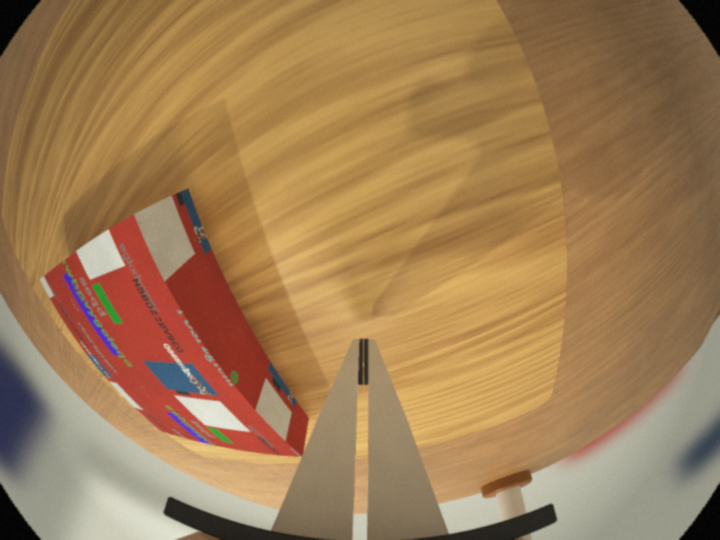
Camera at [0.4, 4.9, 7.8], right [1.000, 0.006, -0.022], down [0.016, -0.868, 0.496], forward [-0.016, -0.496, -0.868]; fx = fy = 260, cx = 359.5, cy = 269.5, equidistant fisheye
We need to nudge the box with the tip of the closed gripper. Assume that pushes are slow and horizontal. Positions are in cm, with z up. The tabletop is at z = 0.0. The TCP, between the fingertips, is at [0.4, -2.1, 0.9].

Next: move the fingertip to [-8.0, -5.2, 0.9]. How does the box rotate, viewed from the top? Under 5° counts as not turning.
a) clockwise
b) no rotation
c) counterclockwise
a

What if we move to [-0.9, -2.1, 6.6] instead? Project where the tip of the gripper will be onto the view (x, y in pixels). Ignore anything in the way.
[305, 496]
